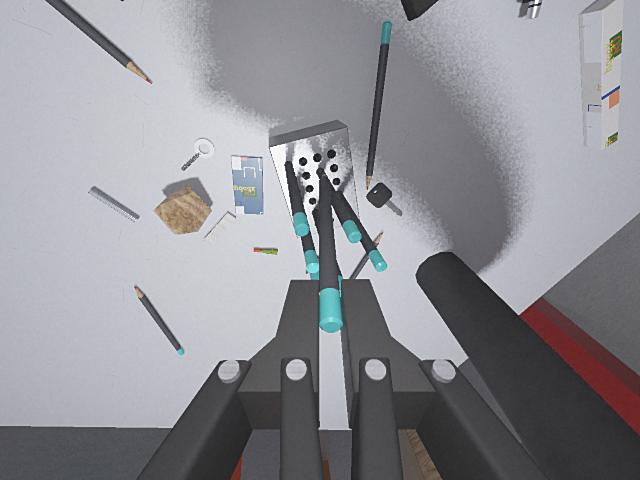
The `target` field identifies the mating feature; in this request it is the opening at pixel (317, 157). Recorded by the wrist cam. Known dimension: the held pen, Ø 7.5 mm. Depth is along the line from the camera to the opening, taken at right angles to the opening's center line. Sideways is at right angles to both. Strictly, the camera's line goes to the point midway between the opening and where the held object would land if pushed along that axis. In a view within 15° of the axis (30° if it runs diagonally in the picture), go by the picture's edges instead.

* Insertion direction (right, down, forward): [-0.16, -0.54, 0.83]

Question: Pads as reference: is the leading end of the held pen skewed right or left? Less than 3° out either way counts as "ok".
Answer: ok
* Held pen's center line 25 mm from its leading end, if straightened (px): x=329, y=184

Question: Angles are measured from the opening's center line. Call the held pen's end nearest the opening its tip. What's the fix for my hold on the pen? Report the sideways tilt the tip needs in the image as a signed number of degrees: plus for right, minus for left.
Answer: -8°

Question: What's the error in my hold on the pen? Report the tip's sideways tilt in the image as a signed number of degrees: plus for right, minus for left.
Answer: 8°
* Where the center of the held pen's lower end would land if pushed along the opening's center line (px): x=318, y=163
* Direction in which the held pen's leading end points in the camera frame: [0.01, -0.55, 0.83]
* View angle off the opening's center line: 17°
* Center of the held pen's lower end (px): x=323, y=173

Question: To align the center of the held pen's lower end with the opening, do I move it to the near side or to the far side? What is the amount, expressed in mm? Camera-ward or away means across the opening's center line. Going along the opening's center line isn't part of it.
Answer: 5.2 mm to the near side
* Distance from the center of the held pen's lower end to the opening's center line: 5.4 mm
